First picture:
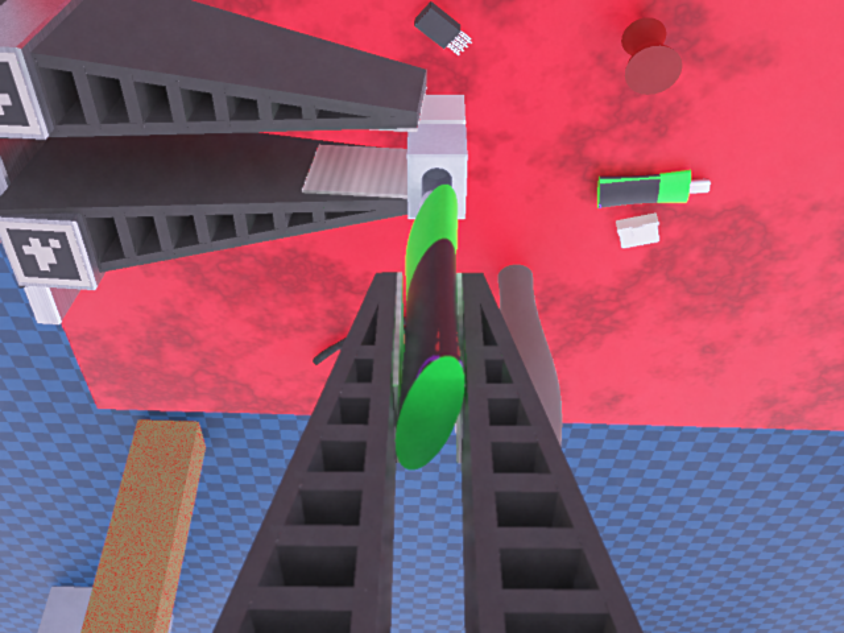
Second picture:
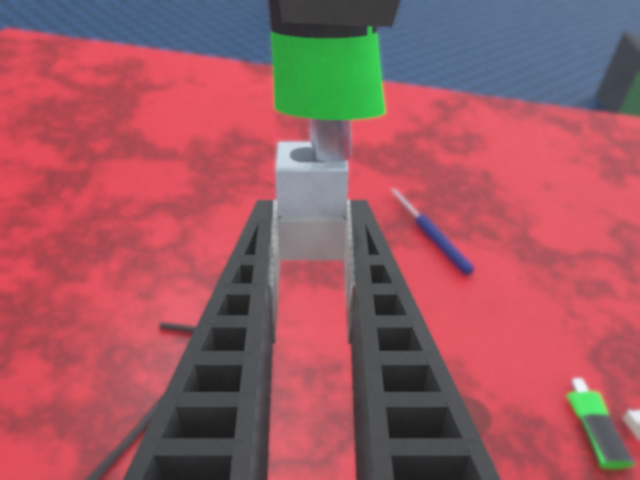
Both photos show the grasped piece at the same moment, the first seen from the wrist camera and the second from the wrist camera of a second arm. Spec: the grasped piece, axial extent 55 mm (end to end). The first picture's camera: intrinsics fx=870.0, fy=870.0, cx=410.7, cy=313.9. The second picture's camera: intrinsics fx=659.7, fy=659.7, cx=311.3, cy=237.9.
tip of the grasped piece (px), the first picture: [431, 208]
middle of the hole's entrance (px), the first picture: [436, 188]
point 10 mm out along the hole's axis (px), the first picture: [437, 220]
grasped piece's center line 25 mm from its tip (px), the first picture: [430, 286]
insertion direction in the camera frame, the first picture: [0.02, -0.66, 0.75]
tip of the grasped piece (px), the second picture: [332, 155]
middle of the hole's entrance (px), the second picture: [311, 154]
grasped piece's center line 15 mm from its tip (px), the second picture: [326, 84]
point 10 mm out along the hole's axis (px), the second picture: [311, 108]
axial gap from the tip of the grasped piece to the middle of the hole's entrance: 0 mm
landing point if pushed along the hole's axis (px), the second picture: [332, 157]
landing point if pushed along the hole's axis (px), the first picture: [431, 206]
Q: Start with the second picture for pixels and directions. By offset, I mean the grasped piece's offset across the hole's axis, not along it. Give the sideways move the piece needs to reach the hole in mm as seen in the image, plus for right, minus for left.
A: -4 mm
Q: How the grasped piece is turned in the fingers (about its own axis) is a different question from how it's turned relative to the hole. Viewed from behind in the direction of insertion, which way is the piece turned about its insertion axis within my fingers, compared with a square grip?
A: Clockwise
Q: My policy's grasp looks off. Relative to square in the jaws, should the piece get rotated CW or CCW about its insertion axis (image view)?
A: CCW
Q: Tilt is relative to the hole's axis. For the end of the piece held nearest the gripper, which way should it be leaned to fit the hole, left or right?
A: right
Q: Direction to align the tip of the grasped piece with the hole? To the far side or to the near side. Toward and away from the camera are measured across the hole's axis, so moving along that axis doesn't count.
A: far side
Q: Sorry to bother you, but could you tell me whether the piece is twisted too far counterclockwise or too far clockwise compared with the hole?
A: Clockwise
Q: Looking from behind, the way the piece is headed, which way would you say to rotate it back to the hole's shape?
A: Counterclockwise.
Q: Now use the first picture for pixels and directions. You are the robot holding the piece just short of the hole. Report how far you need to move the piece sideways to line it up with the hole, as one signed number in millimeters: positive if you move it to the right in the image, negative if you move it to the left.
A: +1 mm
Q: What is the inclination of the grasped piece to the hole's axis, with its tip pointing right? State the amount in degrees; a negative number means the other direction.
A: 0
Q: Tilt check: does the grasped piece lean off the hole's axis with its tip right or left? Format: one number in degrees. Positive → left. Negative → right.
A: 0
